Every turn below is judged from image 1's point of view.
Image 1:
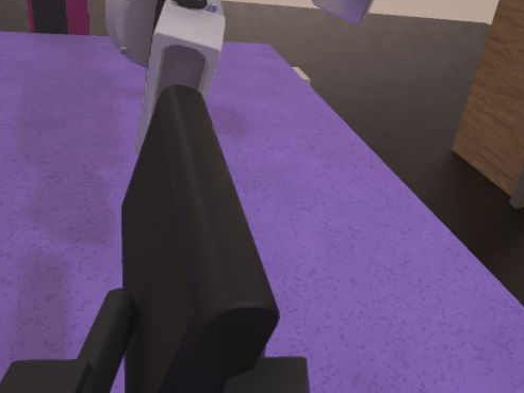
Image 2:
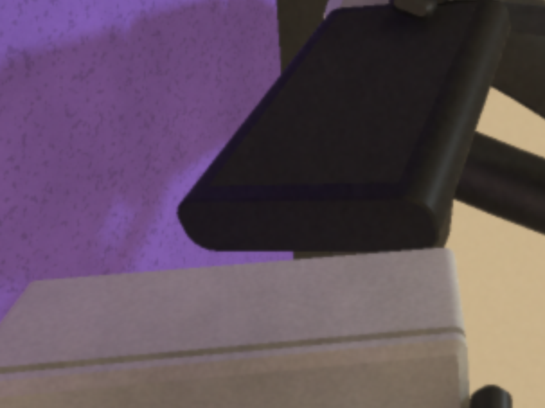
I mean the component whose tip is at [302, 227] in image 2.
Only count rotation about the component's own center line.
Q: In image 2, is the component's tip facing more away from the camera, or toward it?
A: toward
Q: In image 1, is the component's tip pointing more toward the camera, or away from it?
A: away
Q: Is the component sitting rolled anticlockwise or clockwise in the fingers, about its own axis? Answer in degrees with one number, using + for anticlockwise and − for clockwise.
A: -29
